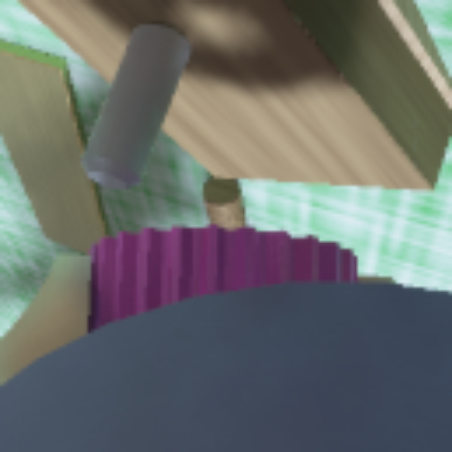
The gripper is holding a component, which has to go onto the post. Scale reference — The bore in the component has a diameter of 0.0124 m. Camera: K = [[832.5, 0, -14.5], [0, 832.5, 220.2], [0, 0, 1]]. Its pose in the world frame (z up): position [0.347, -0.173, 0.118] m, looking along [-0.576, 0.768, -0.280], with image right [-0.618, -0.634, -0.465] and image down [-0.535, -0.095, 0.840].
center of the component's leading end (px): (218, 257)
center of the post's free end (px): (107, 180)
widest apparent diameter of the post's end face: 42 px
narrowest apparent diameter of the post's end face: 12 px
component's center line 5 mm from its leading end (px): (217, 285)
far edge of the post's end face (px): (106, 186)
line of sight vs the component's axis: 77°
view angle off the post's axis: 73°
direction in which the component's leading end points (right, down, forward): [0.09, -0.97, 0.24]
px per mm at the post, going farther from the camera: 1.7
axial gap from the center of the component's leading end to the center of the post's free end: 7.1 mm
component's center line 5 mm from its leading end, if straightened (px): (208, 283)
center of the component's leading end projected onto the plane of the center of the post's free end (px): (231, 220)
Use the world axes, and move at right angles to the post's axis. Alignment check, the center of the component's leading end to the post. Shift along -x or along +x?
+x
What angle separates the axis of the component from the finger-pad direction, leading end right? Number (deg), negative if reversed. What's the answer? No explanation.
0
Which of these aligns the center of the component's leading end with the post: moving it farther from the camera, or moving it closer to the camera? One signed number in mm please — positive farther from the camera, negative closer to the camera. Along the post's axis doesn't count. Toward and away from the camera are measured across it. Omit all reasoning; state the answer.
+2.2
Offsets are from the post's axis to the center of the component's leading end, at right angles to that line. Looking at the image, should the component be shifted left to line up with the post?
Yes
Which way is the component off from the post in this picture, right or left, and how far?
Right, 23.0 mm
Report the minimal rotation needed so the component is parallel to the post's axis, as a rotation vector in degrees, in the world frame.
[-13, 11, -2]
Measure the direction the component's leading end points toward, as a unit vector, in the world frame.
[0.32, 0.22, -0.92]
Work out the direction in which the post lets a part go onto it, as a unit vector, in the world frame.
[0.13, 0.00, -0.99]
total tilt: 17°
